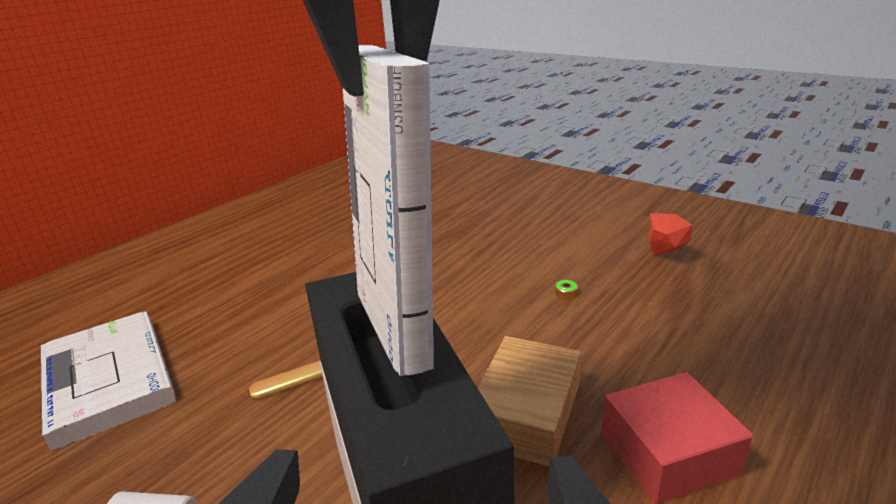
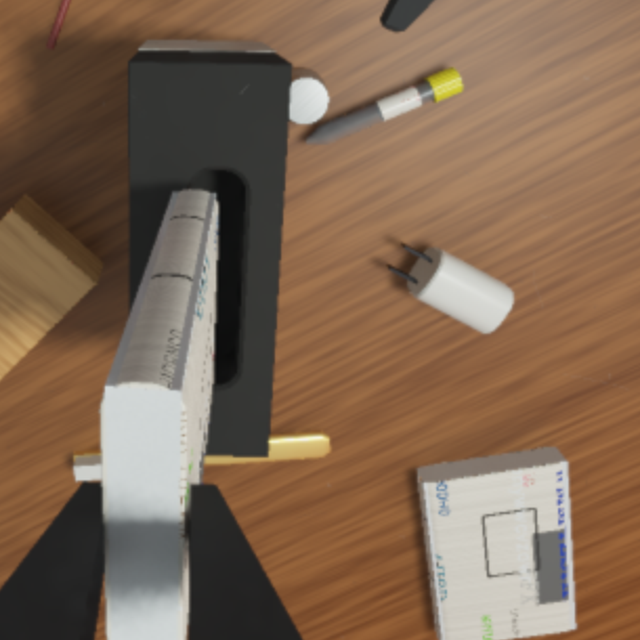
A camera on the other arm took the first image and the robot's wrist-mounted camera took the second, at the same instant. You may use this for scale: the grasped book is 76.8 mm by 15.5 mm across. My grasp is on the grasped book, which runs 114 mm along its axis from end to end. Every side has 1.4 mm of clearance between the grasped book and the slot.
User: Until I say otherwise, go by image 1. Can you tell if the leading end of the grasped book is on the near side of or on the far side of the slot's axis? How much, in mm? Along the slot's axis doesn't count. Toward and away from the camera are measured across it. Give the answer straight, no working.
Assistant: far side, 4 mm
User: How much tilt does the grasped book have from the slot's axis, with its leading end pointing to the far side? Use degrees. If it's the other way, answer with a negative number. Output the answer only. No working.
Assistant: -4
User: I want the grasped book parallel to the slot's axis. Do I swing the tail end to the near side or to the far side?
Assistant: near side
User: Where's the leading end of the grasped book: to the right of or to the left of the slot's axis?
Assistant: right
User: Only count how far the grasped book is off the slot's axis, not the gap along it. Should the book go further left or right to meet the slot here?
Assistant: left
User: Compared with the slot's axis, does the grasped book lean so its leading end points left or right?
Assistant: left
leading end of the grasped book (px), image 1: (391, 325)
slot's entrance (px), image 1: (377, 345)
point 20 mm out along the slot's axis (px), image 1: (371, 308)
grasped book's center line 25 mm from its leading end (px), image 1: (389, 274)
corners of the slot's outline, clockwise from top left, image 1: (339, 305), (375, 296), (425, 397), (379, 411)
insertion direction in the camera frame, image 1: [0.06, 0.88, 0.48]
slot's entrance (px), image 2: (215, 284)
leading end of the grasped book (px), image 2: (192, 298)
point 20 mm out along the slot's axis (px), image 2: (217, 307)
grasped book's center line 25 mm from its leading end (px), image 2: (185, 334)
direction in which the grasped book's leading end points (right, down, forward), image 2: [0.10, -0.35, 0.93]
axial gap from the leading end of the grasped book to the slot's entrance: 7 mm
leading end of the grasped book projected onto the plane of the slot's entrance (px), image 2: (192, 290)
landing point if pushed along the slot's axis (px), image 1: (393, 338)
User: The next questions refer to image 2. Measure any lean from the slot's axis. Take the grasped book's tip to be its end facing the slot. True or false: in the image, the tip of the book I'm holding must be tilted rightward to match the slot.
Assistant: False
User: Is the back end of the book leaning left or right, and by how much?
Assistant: Left, 5°
